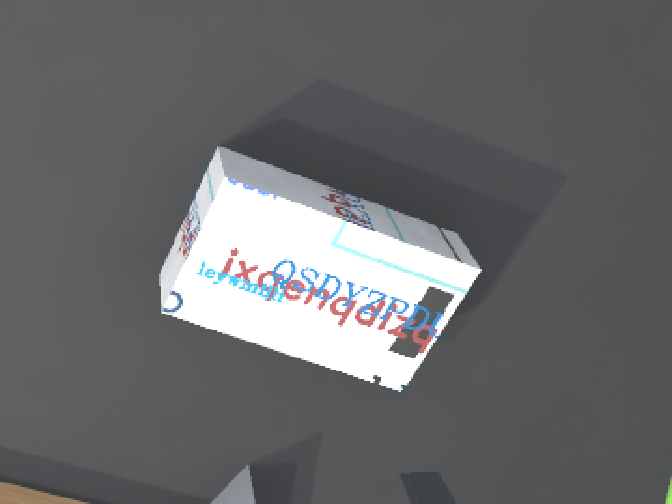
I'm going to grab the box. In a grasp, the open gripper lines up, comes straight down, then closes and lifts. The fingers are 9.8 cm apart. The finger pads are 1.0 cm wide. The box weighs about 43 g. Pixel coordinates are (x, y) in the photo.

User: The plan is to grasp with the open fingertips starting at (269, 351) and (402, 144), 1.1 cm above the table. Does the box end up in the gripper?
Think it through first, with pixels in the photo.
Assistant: Way in: clear.
The fingers overlap it by 1.9 cm from their tips.
Width at the pads: 5.8 cm
Once gripped, the pads press on it head-on.
Weight: about 43 g
Center of mass: (312, 272), 0.5 cm horizontally from the middle of where it's gripped
The pads can hold that.
Answer: Yes.
